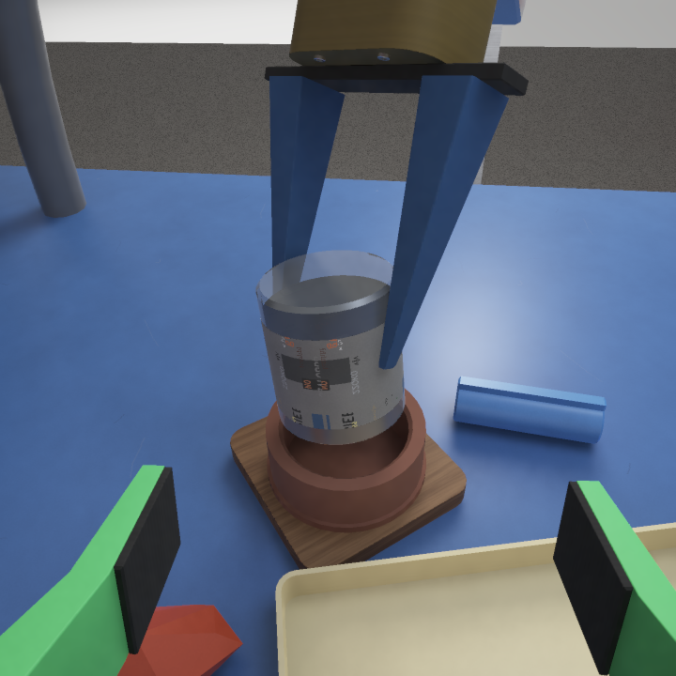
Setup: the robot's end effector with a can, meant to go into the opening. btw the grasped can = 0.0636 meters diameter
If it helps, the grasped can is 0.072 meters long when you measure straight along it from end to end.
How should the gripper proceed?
Tilt the can's top 4 deg right and 10 deg to the near side, pivoting on its lower end. Shift the can 1.4 mm right and 1.1 mm to the near side. Then slide it straight in.

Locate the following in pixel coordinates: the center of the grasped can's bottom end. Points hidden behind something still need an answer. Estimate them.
(342, 405)

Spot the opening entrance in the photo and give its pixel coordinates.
(345, 423)

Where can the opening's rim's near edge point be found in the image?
(347, 475)

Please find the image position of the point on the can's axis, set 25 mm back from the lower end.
(336, 364)

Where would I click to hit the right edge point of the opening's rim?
(408, 421)

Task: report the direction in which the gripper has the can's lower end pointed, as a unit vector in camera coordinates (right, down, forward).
[0.10, 0.86, 0.50]

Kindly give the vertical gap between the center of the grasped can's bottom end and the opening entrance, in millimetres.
12.2

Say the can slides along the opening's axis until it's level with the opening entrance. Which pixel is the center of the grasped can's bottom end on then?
(342, 422)
